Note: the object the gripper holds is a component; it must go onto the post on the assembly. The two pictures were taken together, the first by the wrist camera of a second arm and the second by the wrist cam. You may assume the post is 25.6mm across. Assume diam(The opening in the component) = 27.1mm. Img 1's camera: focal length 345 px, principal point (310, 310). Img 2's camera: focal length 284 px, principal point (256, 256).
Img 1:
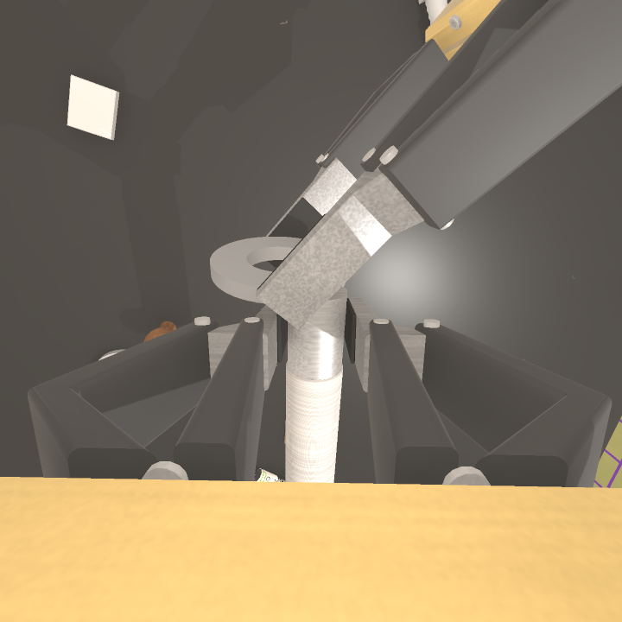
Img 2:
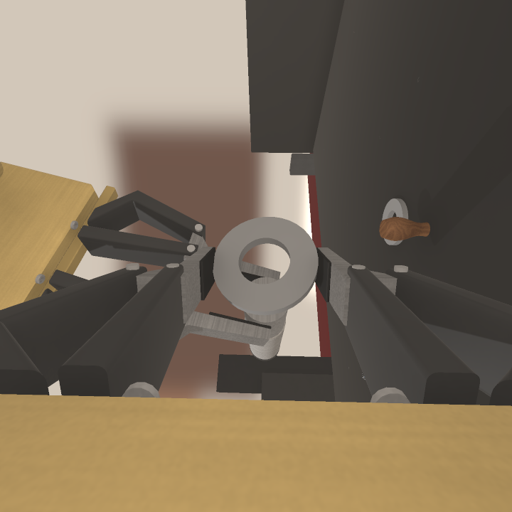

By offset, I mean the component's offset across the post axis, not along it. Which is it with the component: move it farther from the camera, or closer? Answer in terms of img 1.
Move it farther from the camera, 2 mm.
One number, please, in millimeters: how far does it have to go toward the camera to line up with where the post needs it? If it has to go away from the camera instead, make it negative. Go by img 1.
-2 mm
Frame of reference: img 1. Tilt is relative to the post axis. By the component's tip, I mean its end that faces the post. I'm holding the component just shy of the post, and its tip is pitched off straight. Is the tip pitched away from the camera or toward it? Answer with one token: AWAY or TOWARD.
AWAY
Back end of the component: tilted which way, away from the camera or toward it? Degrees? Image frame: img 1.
Toward the camera, 7°
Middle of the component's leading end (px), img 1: (280, 272)
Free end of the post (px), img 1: (317, 289)
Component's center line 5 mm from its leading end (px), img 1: (280, 261)
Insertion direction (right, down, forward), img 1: [-0.03, 0.92, 0.39]
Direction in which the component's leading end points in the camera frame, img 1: [-0.06, 0.86, 0.50]
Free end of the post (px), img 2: (265, 298)
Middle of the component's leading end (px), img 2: (265, 265)
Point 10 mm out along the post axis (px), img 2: (265, 292)
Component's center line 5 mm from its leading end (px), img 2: (264, 261)
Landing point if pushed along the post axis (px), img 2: (265, 271)
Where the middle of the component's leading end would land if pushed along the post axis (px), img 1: (280, 290)
